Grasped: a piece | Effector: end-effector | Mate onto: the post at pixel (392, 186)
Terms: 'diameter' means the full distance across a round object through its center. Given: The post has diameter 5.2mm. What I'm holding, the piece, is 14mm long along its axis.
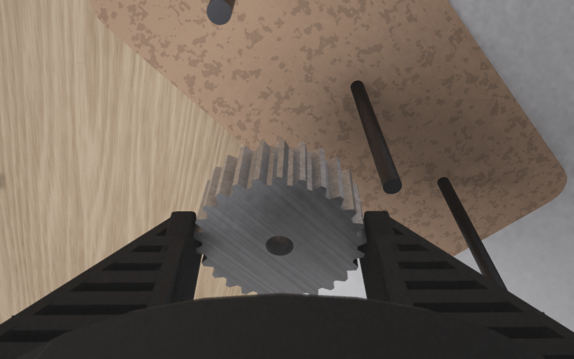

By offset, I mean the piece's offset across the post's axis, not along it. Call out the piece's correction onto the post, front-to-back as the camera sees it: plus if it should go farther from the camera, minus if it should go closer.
+7.0 mm

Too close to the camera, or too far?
Too close.

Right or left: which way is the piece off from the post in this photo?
It's off to the left.

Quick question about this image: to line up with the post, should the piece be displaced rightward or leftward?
It should be displaced rightward.

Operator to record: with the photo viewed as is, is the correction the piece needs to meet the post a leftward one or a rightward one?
Rightward

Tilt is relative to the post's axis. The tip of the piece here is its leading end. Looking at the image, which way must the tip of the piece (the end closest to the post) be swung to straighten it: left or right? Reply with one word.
left
